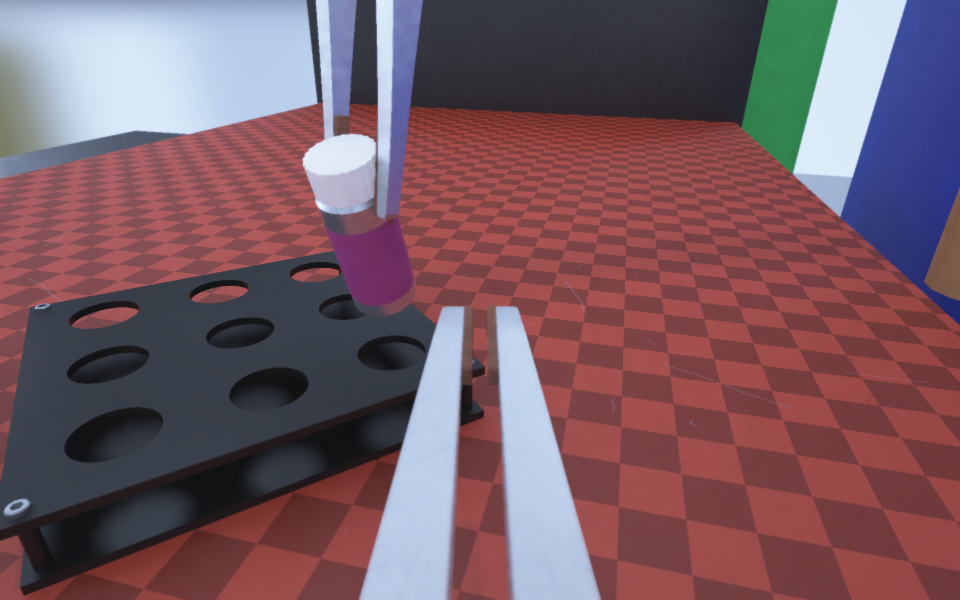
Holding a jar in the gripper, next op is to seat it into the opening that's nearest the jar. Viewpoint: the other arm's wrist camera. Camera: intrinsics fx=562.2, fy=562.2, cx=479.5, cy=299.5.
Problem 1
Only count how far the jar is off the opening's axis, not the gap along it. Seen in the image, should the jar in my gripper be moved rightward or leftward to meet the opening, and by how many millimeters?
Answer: Rightward, 0.8 mm
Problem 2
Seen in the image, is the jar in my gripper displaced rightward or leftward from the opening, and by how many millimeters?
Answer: Leftward, 0.8 mm
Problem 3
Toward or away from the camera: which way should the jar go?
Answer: Away from the camera
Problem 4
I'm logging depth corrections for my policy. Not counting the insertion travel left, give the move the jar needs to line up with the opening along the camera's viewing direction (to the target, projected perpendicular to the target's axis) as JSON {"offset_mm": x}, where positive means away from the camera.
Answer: {"offset_mm": 6.9}
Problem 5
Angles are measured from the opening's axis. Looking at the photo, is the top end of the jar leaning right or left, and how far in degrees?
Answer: Left, 10°
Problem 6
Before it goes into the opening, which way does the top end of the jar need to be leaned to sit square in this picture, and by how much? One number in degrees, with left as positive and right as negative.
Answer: -10°
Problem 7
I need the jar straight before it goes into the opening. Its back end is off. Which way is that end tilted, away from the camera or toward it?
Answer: Toward the camera.
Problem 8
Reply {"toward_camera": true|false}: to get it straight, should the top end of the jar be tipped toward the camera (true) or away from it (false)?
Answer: {"toward_camera": false}
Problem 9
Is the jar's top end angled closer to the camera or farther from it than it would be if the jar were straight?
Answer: It's angled closer to the camera.
